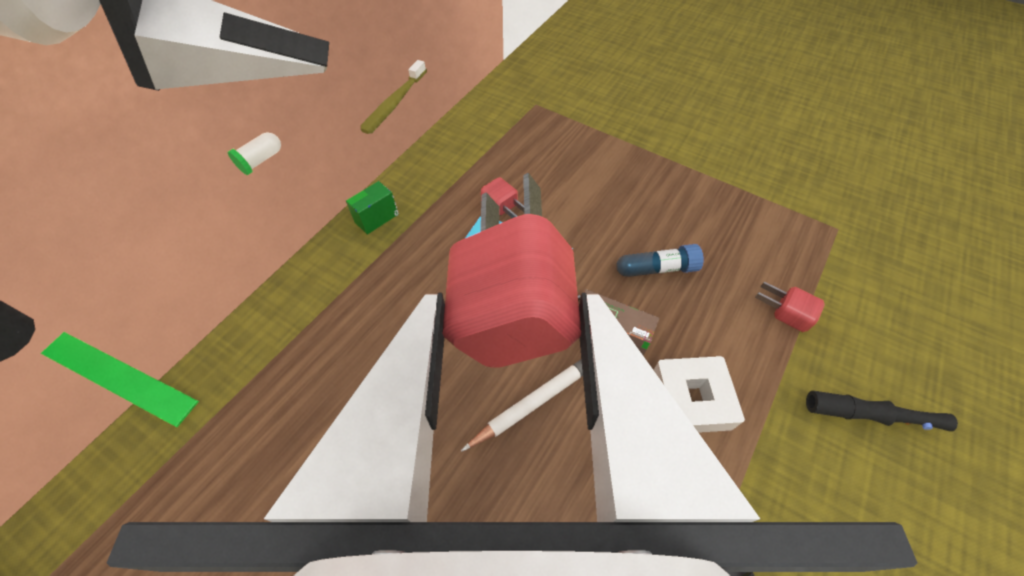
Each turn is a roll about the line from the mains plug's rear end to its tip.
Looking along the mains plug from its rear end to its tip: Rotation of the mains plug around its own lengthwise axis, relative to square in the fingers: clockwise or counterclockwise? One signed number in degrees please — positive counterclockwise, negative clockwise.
32
